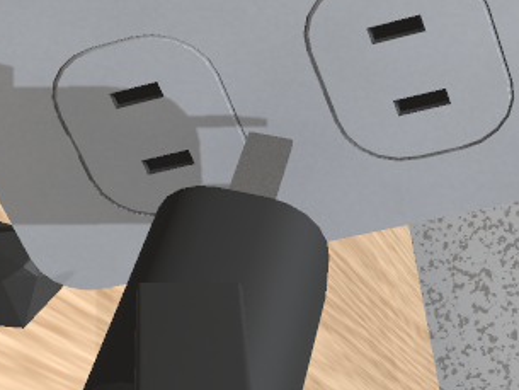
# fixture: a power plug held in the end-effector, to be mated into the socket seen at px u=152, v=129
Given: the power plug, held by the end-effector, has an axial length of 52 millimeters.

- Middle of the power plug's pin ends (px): [269, 170]
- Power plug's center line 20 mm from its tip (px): [236, 271]
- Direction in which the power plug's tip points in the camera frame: [0.28, -0.54, 0.79]
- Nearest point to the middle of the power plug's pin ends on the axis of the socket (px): [149, 142]
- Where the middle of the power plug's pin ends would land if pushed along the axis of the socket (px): [270, 156]
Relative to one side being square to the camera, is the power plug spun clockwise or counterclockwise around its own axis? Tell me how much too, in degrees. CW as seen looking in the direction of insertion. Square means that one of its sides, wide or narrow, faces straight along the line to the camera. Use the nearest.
Counterclockwise, 11°
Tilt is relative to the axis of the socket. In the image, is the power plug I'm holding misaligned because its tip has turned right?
Yes
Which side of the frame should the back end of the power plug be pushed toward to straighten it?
Right
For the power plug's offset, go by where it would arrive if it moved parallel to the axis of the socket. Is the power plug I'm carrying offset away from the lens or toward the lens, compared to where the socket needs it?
It's offset away from the lens.
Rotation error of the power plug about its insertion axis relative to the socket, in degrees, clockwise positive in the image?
+22
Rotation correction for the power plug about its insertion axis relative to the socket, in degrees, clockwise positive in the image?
-22
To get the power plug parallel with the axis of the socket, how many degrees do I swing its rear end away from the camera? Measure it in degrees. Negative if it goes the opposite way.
-5
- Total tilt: 11°
